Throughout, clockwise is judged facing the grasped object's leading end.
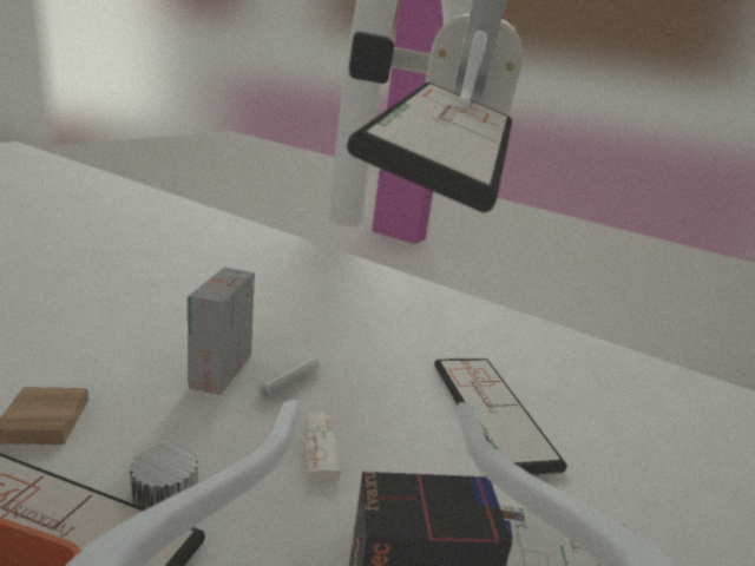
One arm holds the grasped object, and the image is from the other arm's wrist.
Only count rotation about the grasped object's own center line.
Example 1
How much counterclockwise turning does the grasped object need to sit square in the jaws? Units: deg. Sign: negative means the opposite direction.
+11
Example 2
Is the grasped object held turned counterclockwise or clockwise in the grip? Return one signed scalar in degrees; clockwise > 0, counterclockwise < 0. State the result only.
+11
